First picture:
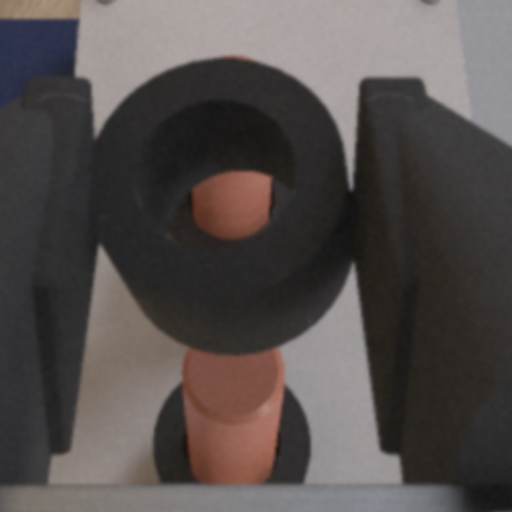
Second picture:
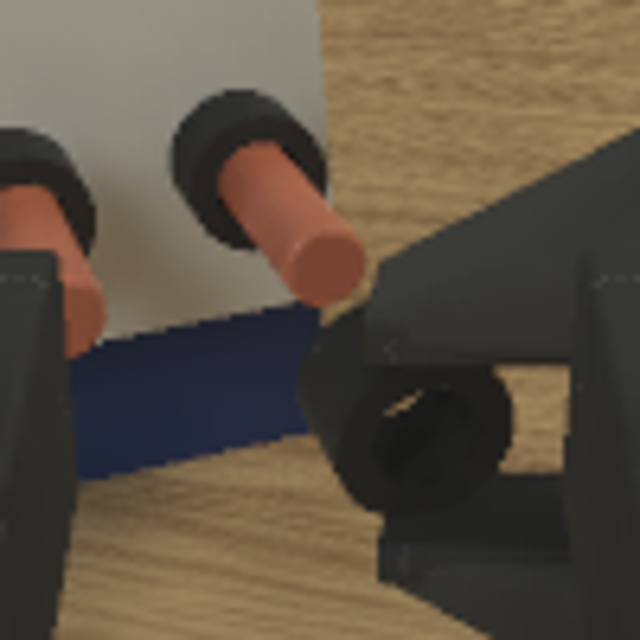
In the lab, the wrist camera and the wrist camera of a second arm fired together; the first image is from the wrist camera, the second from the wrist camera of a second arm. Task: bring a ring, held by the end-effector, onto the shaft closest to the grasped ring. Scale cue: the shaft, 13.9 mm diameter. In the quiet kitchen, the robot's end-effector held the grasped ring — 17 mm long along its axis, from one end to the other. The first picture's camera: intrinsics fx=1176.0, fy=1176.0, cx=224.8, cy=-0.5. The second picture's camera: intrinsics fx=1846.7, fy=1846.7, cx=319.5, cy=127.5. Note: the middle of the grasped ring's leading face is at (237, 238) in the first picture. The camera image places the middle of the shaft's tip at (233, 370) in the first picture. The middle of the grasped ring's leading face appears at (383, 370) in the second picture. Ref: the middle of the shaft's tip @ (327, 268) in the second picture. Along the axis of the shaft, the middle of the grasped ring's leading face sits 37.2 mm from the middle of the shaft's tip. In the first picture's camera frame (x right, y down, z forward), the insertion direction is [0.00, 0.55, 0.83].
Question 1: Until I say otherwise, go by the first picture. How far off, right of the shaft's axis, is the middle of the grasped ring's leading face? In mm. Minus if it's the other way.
+0.2
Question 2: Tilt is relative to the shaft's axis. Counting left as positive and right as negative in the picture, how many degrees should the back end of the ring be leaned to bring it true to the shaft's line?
-8°
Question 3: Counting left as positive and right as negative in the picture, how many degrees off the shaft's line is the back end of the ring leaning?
8°
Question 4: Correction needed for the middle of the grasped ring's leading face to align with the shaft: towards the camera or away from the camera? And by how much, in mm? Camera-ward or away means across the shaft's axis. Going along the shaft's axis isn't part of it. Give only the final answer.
Towards, 3.5 mm
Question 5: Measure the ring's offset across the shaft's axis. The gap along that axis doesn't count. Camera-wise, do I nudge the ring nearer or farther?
nearer
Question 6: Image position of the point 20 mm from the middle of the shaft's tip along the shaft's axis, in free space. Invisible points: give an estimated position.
(234, 321)
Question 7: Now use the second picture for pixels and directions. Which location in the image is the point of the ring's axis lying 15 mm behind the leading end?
(421, 431)
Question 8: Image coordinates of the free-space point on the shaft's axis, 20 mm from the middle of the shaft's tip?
(367, 318)
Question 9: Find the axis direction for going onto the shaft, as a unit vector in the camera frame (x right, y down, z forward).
[-0.30, -0.31, 0.90]
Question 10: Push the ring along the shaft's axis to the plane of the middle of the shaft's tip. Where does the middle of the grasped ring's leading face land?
(306, 271)
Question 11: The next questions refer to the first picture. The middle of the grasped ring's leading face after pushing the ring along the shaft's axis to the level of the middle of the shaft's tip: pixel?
(235, 344)
